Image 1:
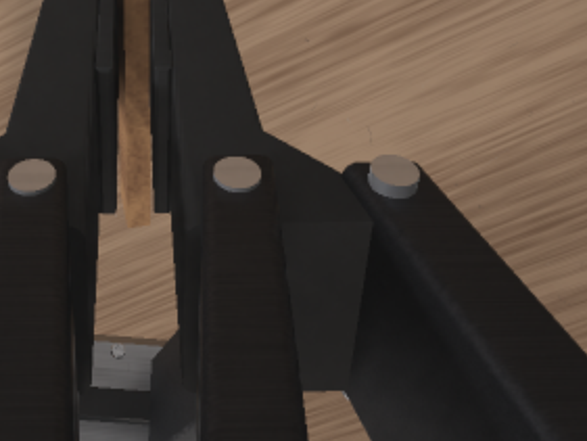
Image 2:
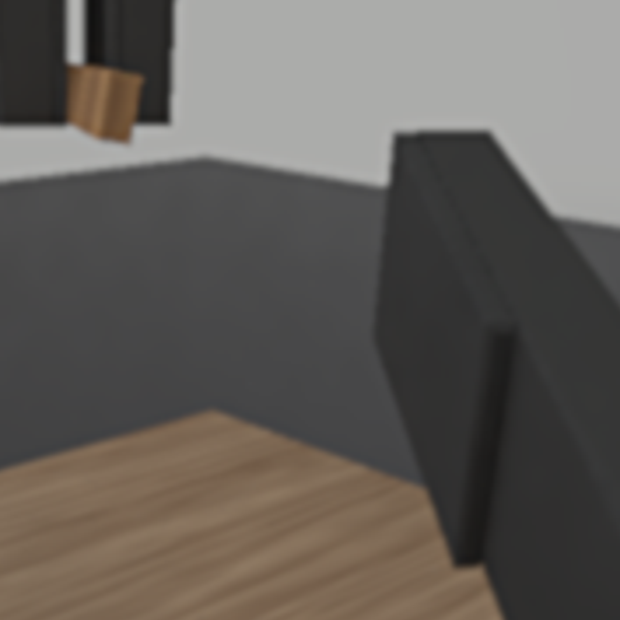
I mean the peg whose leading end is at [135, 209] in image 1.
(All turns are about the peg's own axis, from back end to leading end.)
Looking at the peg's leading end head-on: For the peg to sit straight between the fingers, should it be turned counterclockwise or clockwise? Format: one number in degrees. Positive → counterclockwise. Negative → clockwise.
9
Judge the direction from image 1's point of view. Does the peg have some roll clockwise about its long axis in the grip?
no
